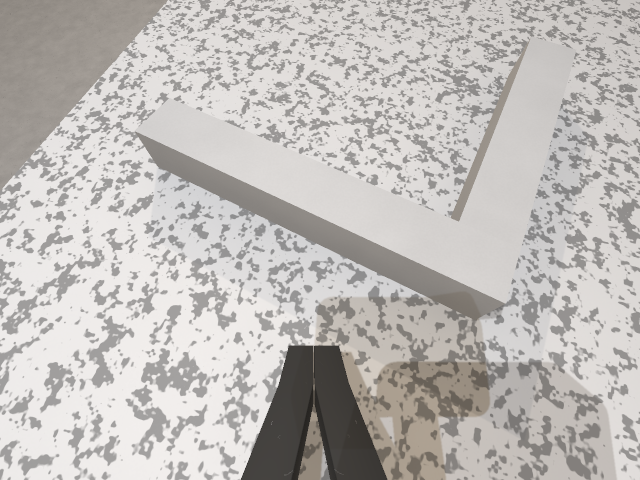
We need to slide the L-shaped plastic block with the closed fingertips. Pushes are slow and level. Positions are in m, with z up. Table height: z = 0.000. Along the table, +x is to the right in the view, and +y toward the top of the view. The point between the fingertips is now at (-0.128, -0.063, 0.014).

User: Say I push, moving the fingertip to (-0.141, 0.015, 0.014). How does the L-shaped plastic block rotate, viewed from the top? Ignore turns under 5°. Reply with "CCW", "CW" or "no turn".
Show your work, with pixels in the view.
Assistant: The push goes from (313, 355) to (285, 175).
In the view, it goes mostly up.
The center of mass is at (407, 172).
The push's line passes left of the center of mass.
Pushing up, left of the center of mass, turns it clockwise.
Answer: CW

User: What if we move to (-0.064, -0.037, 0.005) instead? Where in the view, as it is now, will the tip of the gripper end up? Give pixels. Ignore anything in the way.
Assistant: (466, 292)

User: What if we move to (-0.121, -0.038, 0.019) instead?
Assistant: (332, 282)

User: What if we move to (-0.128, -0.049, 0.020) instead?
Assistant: (314, 309)

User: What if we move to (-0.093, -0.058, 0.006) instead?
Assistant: (403, 344)
